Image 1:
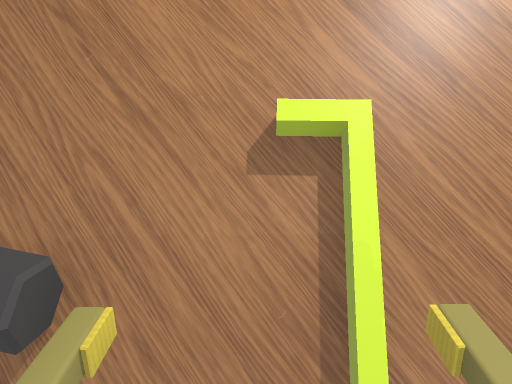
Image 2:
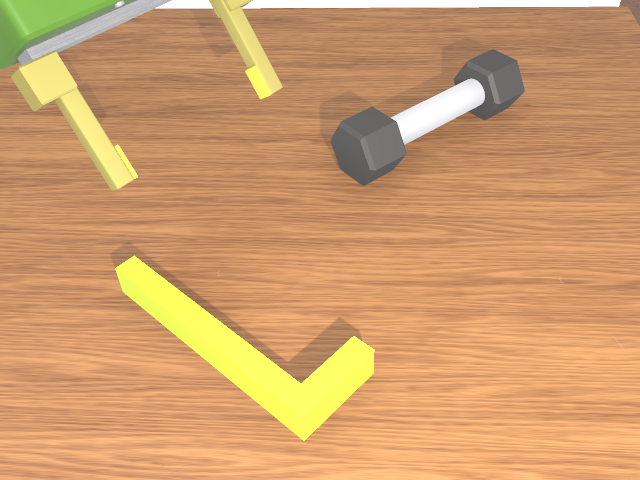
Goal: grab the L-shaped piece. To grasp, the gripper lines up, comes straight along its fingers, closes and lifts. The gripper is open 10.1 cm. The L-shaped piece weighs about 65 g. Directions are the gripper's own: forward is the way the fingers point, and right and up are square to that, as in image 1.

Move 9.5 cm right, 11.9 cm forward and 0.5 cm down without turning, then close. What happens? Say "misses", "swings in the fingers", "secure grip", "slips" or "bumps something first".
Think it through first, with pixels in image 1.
Open fingertips: (339, 204) and (506, 201)
Their height above the table: 0.9 cm
Way in: clear.
The fingers overlap it by 2.0 cm from their tips.
Width at the pads: 1.5 cm
Once gripped, the pads press on it head-on.
Weight: about 65 g
Center of mass: (349, 207)
The pads can hold that.
Answer: secure grip

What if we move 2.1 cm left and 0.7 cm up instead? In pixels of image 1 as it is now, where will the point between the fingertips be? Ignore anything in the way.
(204, 302)

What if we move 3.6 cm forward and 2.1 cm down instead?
(269, 307)

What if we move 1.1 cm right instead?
(303, 318)
